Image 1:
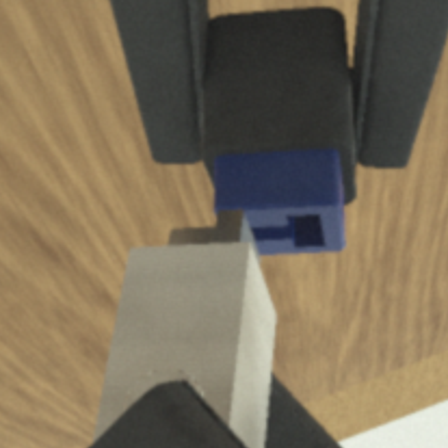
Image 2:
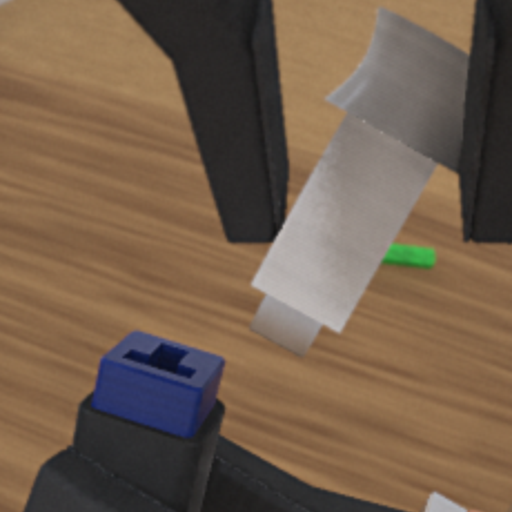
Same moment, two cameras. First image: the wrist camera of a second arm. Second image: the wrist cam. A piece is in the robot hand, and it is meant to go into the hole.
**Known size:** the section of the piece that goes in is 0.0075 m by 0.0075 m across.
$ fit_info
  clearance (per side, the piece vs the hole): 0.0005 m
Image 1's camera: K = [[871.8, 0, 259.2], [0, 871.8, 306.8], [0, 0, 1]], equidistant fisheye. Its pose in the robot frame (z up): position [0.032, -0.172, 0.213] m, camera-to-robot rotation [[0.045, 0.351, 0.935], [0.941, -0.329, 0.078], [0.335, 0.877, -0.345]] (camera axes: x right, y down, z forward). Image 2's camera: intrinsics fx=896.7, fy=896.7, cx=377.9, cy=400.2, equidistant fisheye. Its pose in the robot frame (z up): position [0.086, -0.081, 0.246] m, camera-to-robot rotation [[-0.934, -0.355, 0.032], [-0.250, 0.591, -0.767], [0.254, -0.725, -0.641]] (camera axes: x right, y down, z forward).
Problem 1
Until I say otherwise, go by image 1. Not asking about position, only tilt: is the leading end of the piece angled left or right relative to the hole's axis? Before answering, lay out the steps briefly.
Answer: Leading end at (213, 234)
10 mm back along its center line: (199, 328)
If it were straight, that would be at (211, 338)
The difference has a component of 10.2 px left
At about 11.39 px/mm, that's 10.2 / 11.39 = 0.9 mm
Its rear end leans asin(0.9 / 10) = 5° that way, so its leading end points right
So: right
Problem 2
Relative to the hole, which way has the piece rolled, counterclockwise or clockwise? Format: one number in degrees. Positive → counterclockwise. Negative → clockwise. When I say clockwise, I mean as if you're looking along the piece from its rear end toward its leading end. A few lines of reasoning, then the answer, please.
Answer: Across its leading end, its midline runs from (174, 236) to (253, 232)
Matched to the hole, that would run from (173, 234) to (253, 234)
So it's rolled about 4° counterclockwise
So: 4
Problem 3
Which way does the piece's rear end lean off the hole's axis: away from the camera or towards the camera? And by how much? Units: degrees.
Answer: 12° towards
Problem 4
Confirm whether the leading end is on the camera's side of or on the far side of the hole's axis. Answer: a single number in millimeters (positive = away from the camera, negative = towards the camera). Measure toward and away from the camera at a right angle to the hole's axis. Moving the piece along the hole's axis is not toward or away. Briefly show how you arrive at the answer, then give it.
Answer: Image 1: leading end at (213, 234), hole at (282, 232)
Image 2: leading end at (277, 336), hole at (166, 357)
Let g be the gap along the axis, d the offset away from image 1's camera, and s the offset to the right in image 1
s ≈ -6.9 mm
In image 1 it looks 0.1 mm out along the axis: 0.92 g + 0.4 d + 0.02 s = 0.1
In image 2 it looks 12.8 mm across the axis (right is positive): -0.94 d - 0.35 s = 12.8
Solving: g = 5.1 mm, d = -11.0 mm
So: -11.0
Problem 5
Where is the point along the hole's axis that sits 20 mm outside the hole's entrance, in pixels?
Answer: (284, 418)
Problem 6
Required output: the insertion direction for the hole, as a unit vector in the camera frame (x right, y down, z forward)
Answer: [0.00, -0.95, 0.32]
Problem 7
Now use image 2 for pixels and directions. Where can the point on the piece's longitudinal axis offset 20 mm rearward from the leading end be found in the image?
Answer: (357, 194)
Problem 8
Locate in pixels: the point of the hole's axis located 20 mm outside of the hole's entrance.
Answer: (204, 198)
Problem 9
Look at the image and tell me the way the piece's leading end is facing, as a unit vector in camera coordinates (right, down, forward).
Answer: [-0.50, 0.83, 0.27]
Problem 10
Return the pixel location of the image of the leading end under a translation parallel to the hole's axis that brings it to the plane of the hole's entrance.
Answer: (267, 373)
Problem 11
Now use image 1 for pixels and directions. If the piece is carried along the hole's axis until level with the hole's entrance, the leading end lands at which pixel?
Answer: (214, 185)
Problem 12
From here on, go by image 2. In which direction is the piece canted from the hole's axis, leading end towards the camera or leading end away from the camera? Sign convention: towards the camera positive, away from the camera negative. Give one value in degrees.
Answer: 1
